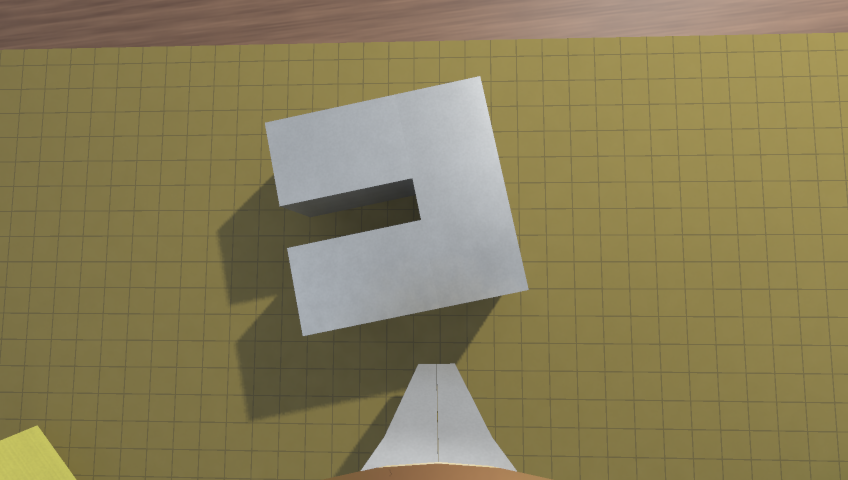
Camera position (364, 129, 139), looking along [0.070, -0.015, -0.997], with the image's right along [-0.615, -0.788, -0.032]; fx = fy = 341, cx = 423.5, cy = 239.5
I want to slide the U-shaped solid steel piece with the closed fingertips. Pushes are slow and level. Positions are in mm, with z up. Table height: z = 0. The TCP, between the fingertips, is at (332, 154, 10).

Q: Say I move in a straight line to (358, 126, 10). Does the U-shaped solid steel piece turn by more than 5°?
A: Yes

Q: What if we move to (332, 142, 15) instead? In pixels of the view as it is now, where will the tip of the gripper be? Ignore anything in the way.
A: (463, 354)

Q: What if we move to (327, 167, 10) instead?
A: (417, 405)
